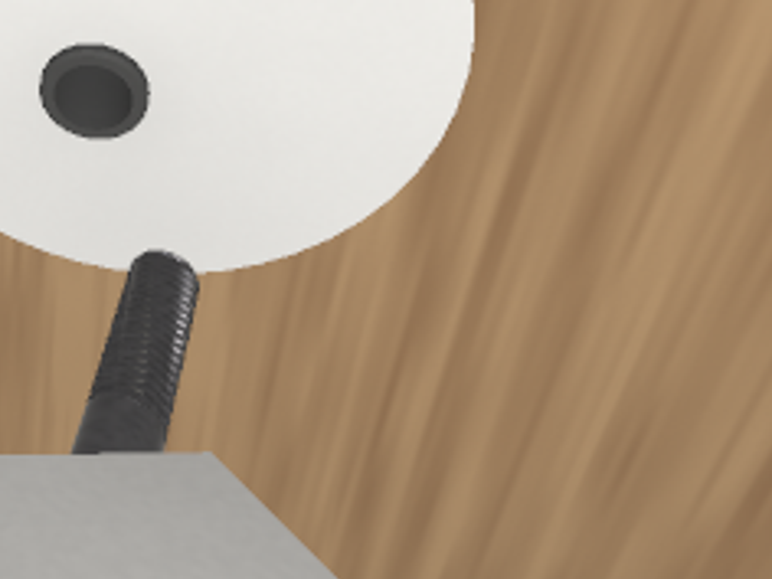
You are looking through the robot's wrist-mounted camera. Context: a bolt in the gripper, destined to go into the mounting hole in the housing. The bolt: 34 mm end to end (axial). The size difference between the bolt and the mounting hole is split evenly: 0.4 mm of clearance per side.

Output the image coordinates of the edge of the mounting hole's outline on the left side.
[53, 93]
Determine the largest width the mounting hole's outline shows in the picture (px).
80 px
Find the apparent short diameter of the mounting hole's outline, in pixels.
64 px
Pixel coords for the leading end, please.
[164, 277]
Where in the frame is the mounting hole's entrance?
[92, 98]
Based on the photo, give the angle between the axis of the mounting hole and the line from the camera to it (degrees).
35°
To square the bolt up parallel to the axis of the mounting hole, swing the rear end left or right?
Right
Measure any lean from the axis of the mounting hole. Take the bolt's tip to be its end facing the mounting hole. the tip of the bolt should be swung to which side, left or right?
left
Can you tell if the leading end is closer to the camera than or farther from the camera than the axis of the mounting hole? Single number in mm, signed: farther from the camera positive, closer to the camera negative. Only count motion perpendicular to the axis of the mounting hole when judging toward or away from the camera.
+13.8
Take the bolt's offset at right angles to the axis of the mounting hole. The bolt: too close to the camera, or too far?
Too far
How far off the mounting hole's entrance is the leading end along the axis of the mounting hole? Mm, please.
5.6 mm
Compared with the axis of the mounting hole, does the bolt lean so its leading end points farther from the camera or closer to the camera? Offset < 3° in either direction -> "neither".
Farther
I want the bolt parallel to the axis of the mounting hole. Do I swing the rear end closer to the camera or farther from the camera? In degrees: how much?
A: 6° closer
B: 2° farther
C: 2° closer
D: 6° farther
D
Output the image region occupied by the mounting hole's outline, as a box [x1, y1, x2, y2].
[53, 65, 132, 129]
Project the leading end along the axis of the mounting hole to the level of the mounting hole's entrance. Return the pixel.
[165, 232]
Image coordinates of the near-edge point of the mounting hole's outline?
[94, 65]
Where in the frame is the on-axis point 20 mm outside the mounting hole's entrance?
[67, 261]
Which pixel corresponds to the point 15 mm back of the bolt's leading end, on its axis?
[130, 403]
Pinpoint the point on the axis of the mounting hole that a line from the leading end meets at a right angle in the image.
[86, 137]
